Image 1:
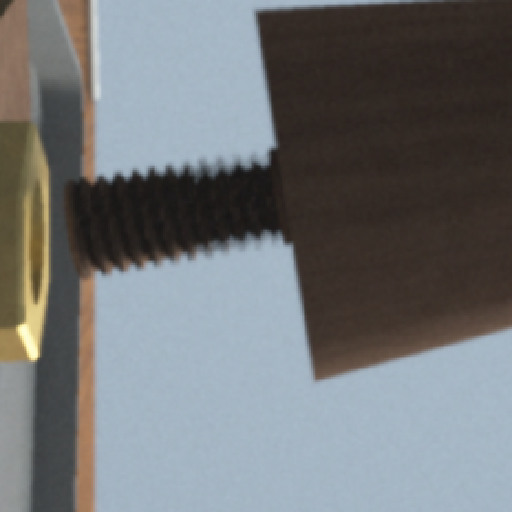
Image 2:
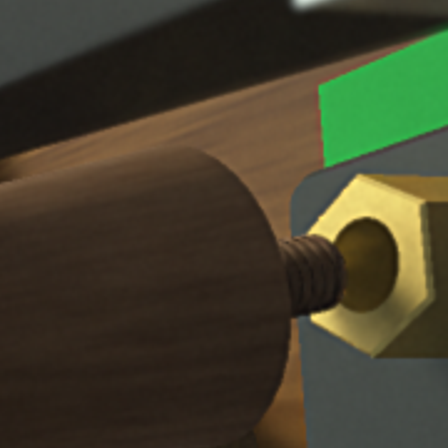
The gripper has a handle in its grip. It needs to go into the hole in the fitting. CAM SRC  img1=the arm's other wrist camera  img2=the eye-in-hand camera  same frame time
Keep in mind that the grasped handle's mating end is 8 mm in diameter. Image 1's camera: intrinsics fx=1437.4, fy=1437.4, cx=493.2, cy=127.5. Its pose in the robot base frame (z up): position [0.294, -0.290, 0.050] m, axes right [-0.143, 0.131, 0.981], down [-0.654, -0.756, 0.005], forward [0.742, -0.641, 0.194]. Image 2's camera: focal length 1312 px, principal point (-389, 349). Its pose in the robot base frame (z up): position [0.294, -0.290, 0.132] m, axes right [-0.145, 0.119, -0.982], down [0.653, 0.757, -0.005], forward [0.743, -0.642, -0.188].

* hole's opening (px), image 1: (37, 241)
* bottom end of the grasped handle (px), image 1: (74, 230)
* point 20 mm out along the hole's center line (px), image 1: (312, 239)
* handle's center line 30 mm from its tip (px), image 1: (463, 166)
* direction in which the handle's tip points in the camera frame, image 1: [-0.98, 0.16, -0.15]
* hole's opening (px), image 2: (362, 265)
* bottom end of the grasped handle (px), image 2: (318, 273)
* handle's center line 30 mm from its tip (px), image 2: (46, 319)
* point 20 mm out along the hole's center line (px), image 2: (173, 261)
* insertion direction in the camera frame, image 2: [0.98, 0.01, 0.19]
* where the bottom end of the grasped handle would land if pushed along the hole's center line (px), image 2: (339, 273)
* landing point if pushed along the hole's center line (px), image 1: (42, 230)

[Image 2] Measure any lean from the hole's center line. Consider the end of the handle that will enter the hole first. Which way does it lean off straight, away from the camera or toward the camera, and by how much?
Away from the camera, 3°

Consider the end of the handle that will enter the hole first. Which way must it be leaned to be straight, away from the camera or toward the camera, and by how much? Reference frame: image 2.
Toward the camera, 3°

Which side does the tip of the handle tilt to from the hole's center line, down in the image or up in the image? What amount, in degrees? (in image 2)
up, 9 degrees

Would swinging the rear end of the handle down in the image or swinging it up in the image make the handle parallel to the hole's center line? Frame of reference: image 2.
up

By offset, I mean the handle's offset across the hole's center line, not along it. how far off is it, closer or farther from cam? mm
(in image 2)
farther, 3.0 mm

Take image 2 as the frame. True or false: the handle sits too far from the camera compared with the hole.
True
